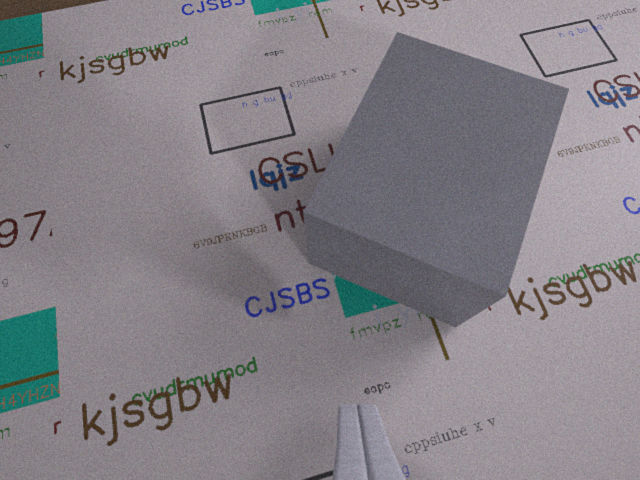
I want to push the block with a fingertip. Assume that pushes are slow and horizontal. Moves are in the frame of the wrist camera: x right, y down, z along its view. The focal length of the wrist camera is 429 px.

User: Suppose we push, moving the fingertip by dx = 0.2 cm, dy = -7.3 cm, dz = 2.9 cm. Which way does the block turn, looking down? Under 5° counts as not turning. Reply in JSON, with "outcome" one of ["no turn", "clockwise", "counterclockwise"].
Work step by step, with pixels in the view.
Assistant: The push goes from (356, 414) to (356, 168).
In the view, it goes mostly up.
The center of mass is at (427, 183). Projected to the push's height, it's at (430, 176).
The push's line passes left of the center of mass.
Pushing up, left of the center of mass, turns it clockwise.
Answer: {"outcome": "clockwise"}

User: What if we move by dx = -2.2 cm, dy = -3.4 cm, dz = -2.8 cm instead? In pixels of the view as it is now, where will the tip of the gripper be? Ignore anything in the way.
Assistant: (263, 309)
